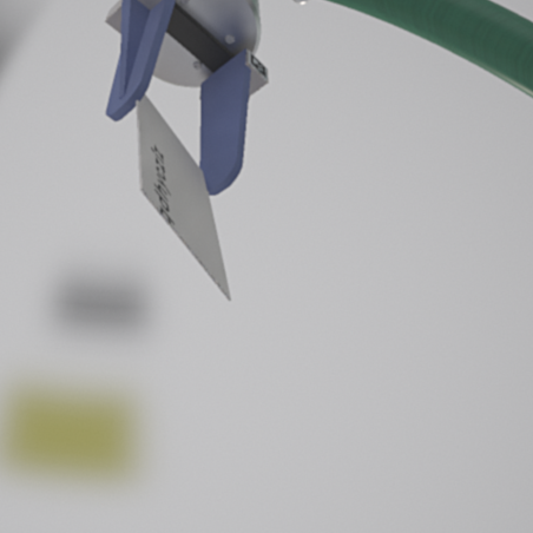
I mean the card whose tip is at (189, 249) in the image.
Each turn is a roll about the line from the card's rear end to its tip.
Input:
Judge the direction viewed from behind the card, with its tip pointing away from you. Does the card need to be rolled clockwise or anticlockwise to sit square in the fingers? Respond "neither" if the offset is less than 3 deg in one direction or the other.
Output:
Clockwise

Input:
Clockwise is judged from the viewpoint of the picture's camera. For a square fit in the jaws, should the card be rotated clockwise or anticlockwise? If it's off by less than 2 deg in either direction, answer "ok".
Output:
Anticlockwise

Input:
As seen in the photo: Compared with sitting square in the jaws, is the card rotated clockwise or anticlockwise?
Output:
Clockwise

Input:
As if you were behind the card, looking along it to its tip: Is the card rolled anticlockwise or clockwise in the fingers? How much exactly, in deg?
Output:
Anticlockwise, 14 deg
